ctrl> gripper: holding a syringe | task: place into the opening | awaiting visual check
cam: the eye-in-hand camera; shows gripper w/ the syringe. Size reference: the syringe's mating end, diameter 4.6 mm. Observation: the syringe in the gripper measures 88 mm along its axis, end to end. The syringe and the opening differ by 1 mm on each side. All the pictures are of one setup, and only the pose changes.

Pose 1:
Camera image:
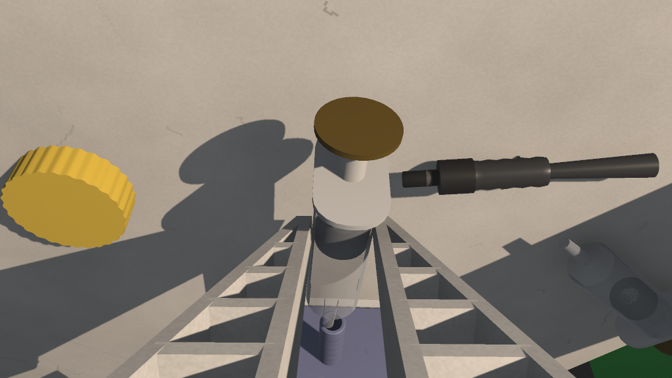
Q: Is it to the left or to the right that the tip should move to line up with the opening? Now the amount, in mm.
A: 1.6 mm right

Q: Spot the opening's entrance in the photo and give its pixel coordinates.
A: [332, 322]

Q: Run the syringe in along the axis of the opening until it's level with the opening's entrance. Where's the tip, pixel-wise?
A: [327, 326]

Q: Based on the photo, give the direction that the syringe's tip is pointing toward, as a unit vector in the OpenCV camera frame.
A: [-0.09, 0.68, 0.73]

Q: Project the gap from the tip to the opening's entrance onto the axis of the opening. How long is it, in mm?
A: 1.9 mm

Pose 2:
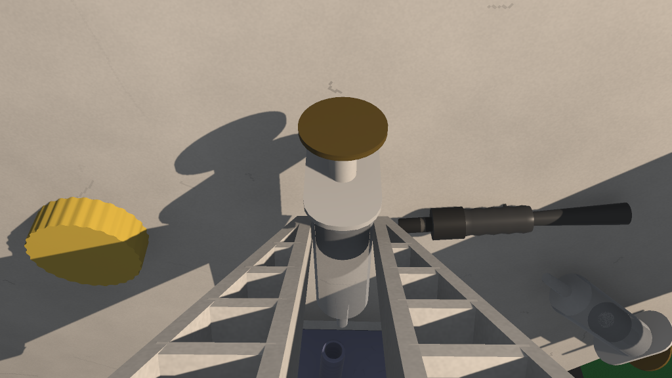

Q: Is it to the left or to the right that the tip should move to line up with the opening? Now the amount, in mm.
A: 1.6 mm left

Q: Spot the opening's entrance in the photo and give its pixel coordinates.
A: [333, 350]

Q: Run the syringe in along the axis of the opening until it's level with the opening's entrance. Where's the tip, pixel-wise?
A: [337, 350]

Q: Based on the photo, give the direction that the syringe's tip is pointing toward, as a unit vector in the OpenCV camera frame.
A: [0.01, 0.68, 0.74]

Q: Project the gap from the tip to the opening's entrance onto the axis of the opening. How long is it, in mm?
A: 22.6 mm

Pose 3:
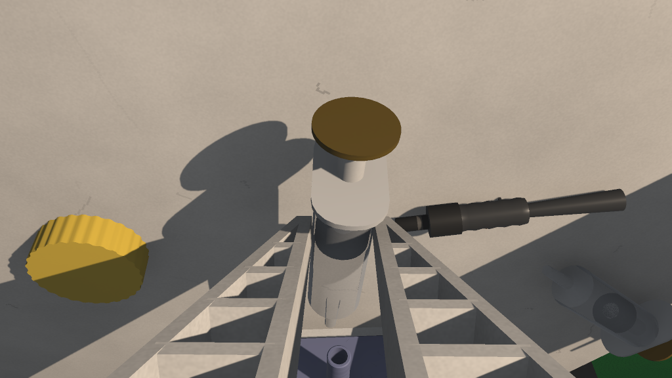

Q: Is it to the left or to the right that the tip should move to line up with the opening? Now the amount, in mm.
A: 3.5 mm right

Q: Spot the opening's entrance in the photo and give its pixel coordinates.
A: [338, 356]

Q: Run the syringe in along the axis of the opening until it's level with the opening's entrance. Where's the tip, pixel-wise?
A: [329, 353]

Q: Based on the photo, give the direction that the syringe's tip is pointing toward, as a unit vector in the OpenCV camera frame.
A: [-0.07, 0.68, 0.73]

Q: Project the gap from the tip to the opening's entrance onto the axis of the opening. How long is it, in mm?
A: 23.2 mm

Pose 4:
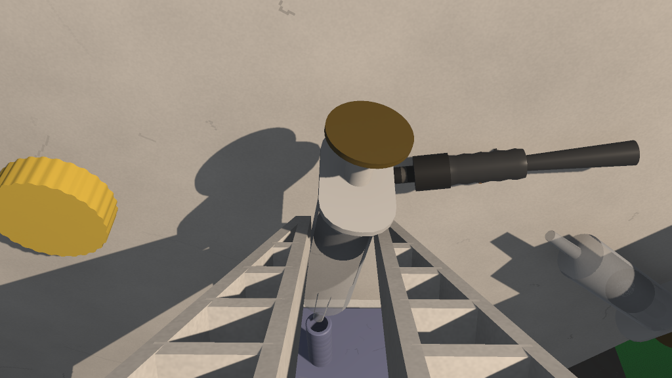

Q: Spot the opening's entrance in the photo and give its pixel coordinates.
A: [318, 323]

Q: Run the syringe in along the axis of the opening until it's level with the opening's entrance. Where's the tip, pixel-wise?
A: [318, 319]

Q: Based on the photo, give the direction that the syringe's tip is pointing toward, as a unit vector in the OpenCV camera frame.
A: [-0.15, 0.64, 0.75]

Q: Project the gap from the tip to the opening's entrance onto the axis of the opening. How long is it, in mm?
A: 1.6 mm

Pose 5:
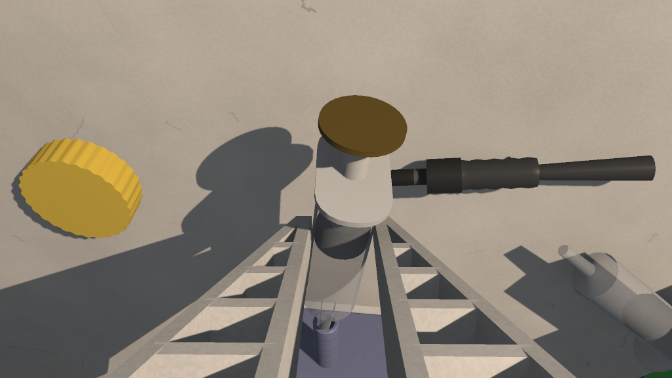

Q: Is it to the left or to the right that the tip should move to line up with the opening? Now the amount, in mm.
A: 0.6 mm right

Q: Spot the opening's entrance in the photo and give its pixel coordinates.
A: [325, 321]

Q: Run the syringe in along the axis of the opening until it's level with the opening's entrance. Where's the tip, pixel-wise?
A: [324, 330]

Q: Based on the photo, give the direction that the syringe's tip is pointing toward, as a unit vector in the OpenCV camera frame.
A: [-0.11, 0.70, 0.71]

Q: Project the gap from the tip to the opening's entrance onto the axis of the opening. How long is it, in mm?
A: 2.8 mm

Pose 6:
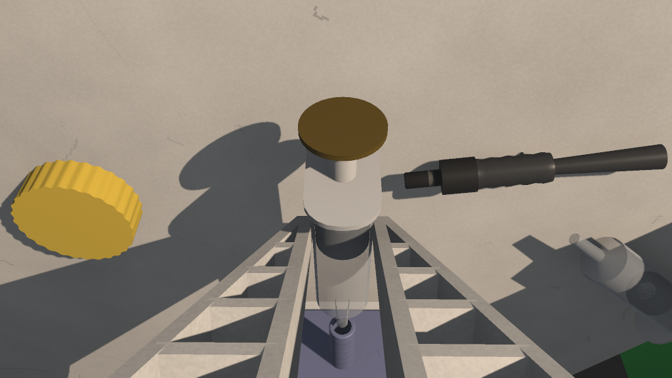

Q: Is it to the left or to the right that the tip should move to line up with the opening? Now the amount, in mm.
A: 0.0 mm

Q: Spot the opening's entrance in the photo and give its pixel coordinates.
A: [342, 325]

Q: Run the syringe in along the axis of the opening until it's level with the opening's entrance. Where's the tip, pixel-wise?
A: [342, 325]

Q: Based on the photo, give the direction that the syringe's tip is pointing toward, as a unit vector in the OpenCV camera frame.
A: [0.01, 0.68, 0.74]

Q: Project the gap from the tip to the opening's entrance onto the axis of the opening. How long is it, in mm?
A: 2.2 mm

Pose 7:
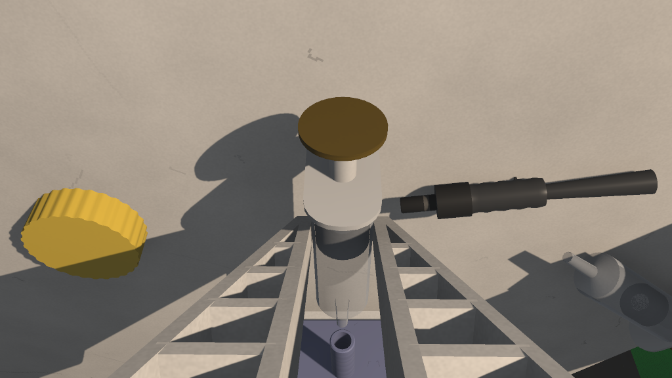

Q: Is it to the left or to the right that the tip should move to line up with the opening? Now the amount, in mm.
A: 0.1 mm left

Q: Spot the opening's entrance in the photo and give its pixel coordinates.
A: [342, 340]

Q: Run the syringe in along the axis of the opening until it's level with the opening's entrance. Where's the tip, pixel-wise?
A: [342, 337]

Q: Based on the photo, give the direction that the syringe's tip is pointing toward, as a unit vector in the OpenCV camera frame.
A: [0.01, 0.68, 0.74]

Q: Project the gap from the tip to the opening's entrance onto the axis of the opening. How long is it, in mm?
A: 11.4 mm
